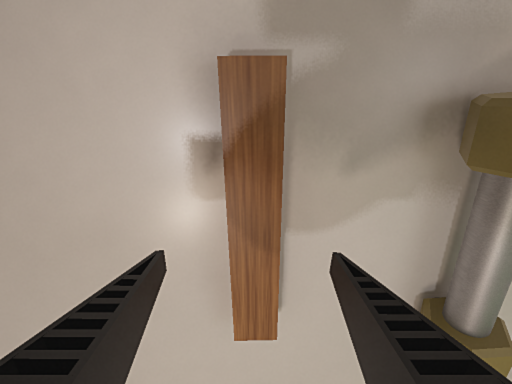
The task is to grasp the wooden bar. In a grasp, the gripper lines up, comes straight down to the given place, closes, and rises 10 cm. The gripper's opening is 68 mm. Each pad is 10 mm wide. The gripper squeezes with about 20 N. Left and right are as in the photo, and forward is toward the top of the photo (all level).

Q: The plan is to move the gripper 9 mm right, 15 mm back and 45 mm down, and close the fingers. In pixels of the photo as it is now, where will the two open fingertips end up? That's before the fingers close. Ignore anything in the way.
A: [208, 232] and [322, 234]

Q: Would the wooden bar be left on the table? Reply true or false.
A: false
